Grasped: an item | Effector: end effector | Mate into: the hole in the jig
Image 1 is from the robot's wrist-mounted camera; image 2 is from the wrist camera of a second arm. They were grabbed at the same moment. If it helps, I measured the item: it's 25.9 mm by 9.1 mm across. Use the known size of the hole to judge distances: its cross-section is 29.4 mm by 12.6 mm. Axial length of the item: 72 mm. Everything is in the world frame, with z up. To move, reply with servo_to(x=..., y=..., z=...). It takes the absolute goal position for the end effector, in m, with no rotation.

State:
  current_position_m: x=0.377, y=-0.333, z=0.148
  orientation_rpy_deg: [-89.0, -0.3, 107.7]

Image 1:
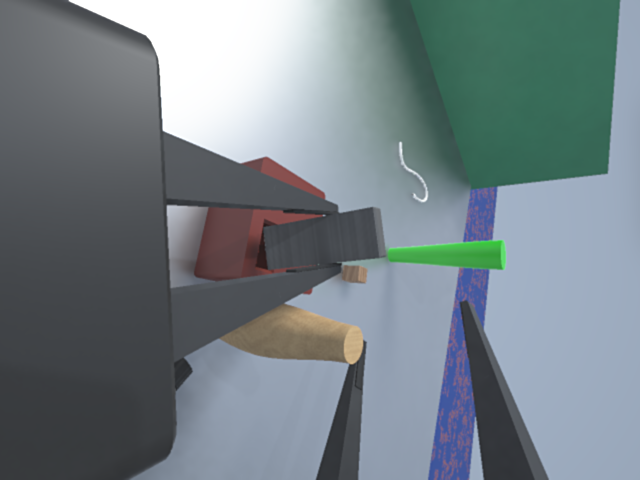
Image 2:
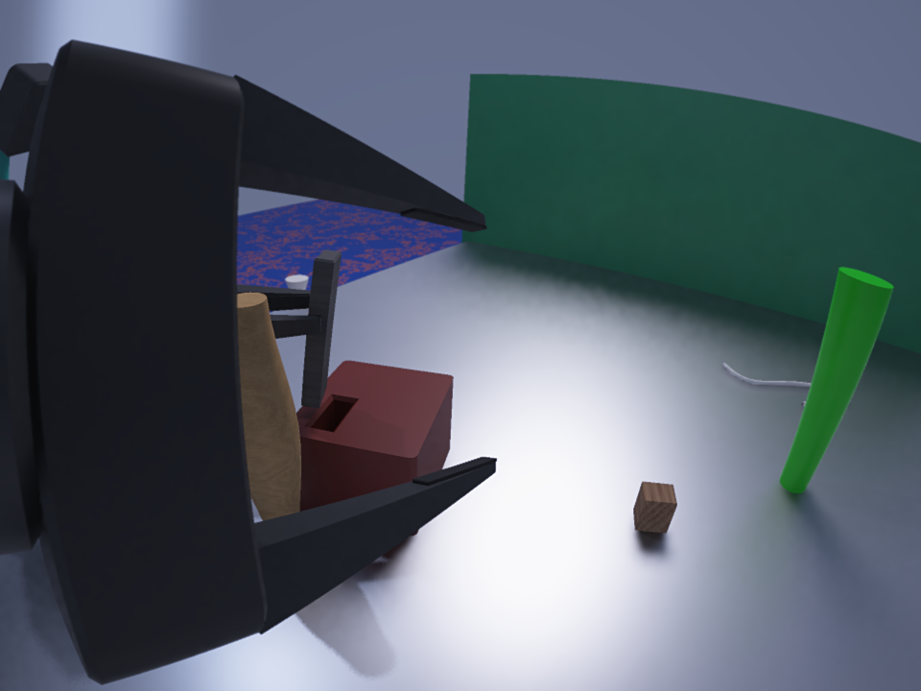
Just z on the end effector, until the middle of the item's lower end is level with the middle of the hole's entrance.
servo_to(x=0.377, y=-0.333, z=0.139)
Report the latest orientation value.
[-89.0, -0.3, 107.7]
